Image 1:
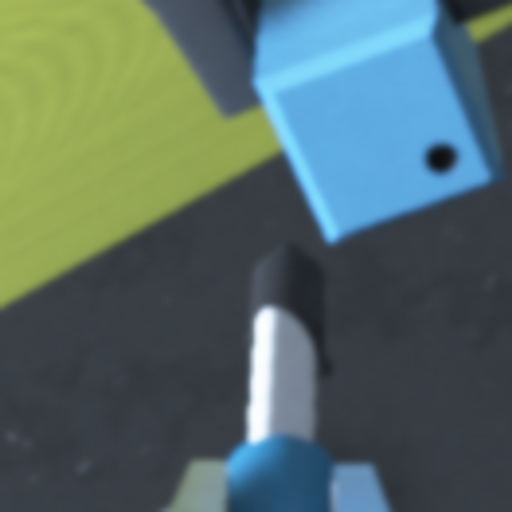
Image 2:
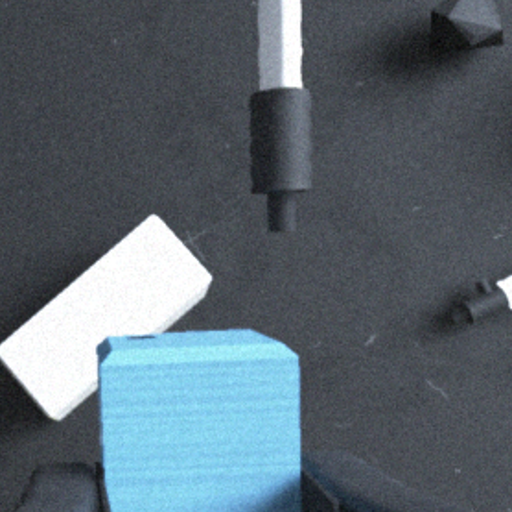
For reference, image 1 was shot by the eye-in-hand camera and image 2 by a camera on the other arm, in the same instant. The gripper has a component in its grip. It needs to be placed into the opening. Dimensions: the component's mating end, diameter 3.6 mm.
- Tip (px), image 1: [289, 255]
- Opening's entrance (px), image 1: [441, 158]
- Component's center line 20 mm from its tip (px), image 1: [286, 359]
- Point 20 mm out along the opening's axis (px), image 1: [454, 245]
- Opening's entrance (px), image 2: [141, 337]
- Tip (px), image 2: [281, 231]
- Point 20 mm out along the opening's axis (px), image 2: [135, 186]
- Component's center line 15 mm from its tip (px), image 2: [280, 113]
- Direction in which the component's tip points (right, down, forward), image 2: [0.04, 0.99, 0.12]
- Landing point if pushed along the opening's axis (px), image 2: [283, 332]
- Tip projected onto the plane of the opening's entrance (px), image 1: [291, 198]
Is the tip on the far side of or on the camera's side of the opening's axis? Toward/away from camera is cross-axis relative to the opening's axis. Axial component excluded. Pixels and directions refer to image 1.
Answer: Far side
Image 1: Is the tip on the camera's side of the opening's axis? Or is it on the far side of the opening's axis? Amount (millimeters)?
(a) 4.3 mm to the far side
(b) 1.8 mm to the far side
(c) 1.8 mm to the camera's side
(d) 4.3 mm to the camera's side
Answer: a
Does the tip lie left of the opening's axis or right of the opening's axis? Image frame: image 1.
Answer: Left
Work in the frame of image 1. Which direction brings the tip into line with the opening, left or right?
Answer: Right
